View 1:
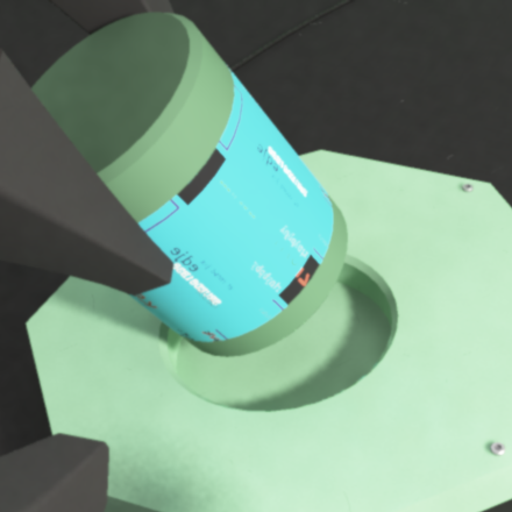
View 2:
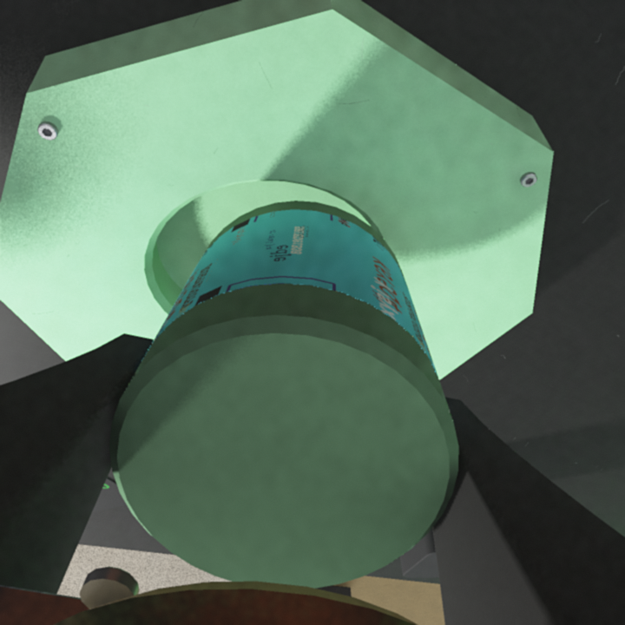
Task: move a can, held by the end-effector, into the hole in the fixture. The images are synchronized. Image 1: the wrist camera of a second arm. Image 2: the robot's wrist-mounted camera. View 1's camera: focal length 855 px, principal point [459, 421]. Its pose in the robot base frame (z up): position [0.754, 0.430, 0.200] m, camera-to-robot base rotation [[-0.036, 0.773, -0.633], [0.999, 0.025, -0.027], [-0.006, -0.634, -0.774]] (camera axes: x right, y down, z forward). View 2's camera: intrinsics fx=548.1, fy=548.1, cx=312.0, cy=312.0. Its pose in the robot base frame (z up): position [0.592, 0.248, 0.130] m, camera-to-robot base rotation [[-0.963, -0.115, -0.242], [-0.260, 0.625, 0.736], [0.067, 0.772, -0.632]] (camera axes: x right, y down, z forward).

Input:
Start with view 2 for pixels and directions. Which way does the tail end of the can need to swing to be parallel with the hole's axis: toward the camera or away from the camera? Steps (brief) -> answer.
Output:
If it were straight, the can would be seen about 50° from end-on
It's seen about 25° from end-on
Its tail end leans 50 - 25 = 25° toward the camera, so its leading end points away from the camera
Final answer: Away
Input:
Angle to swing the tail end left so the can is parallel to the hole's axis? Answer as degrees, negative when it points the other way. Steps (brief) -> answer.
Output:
Leading end at [299, 302]
50 mm back along its center line: [289, 407]
If it were straight, that would be at [311, 469]
The difference has a component of 19.6 px left
At about 4.63 px/mm, that's 19.6 / 4.63 = 4.2 mm
Its tail end leans asin(4.2 / 50) = 5° that way, so its leading end points right
Final answer: -5
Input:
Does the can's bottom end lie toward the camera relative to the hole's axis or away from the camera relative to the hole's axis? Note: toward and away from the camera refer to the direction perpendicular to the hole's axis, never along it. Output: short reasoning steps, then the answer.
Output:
View 2: leading end at [299, 302], hole at [269, 278]
View 1: leading end at [263, 273], hole at [279, 321]
Let g be the gap along the axis, d the offset away from view 2's camera, and s the offset to the right in view 2
s ≈ 8.6 mm
In view 2 it looks 7.2 mm out along the axis: 0.73 g + 0.68 d - 0.02 s = 7.2
In view 1 it looks -1.4 mm across the axis (right is positive): 1.0 d + 0.07 s = -1.4
Solving: g = 12.0 mm, d = -2.0 mm
Final answer: Toward
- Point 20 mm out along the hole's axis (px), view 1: [268, 270]
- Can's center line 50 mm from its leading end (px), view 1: [150, 159]
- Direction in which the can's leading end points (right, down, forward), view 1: [0.39, 0.44, 0.81]
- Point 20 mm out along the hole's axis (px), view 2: [270, 330]
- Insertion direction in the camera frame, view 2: [-0.07, -0.77, 0.63]
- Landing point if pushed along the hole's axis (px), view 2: [297, 272]
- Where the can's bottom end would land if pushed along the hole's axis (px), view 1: [270, 303]
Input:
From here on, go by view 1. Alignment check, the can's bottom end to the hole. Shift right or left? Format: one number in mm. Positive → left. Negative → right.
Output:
-1.4
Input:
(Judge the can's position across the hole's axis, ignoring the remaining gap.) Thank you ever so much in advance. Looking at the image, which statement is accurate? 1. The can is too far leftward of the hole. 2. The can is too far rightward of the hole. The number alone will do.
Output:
1
